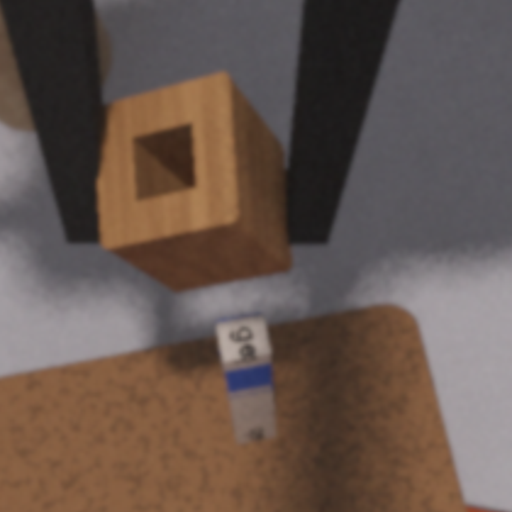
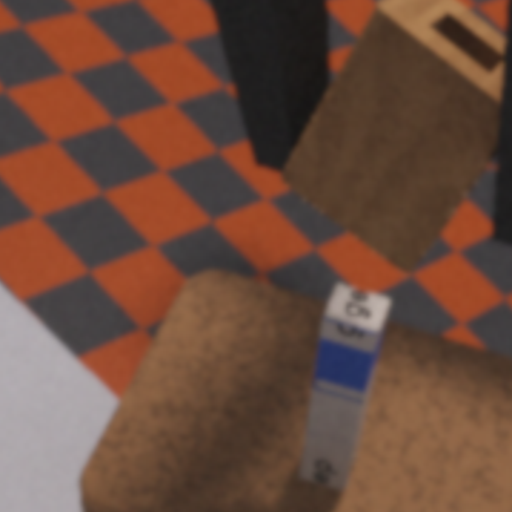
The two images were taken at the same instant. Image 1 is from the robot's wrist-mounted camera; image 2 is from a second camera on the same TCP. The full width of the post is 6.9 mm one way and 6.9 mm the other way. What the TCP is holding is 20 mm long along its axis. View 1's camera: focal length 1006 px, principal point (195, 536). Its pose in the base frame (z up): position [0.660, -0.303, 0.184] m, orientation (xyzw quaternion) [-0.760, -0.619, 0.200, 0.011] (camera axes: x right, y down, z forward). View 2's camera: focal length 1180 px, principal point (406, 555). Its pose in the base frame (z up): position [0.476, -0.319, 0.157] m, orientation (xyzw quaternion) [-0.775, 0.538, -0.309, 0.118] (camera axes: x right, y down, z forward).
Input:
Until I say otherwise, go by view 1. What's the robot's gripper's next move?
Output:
Swing the held workpiece's rear end 18° right and 14° farther from the camera, pivoting on its leading end. Roll it 9° counterclockwise, as seen from its rear end. Move the held workpiece 5.8 mm closer to the camera. Then guide it straight on.
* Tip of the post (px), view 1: (242, 336)
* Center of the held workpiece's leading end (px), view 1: (227, 220)
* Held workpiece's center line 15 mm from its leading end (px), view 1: (181, 178)
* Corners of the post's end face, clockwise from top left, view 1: (215, 320), (262, 311), (270, 352), (223, 361)
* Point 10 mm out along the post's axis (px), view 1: (238, 300)
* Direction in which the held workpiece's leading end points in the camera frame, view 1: [0.38, 0.03, 0.92]
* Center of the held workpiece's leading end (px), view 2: (367, 203)
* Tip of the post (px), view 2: (357, 309)
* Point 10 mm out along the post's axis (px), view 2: (368, 245)
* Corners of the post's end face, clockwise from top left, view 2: (337, 283), (390, 299), (376, 335), (323, 319)
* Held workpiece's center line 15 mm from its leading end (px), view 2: (441, 86)
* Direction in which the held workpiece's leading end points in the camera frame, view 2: [-0.52, 0.60, 0.61]
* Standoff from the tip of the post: 20.0 mm
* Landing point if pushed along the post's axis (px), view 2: (343, 339)
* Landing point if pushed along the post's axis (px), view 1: (237, 302)
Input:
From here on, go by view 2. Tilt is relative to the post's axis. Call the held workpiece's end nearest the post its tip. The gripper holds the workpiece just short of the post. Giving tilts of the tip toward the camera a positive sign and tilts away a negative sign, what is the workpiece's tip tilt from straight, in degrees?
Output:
+10°
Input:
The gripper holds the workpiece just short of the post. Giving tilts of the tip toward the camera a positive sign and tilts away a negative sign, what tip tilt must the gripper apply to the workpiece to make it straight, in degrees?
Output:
-10°
